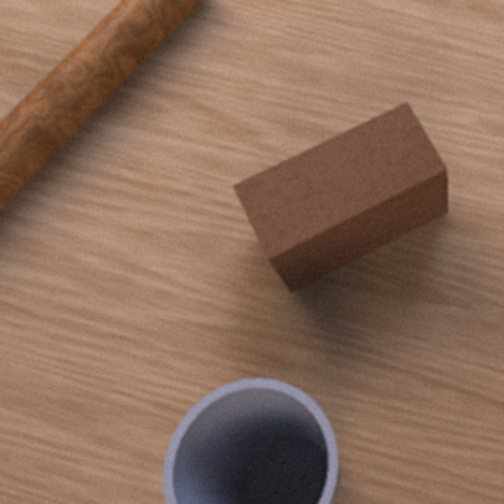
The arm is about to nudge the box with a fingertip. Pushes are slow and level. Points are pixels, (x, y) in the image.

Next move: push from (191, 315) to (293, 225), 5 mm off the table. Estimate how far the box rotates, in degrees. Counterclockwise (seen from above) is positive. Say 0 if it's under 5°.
-8
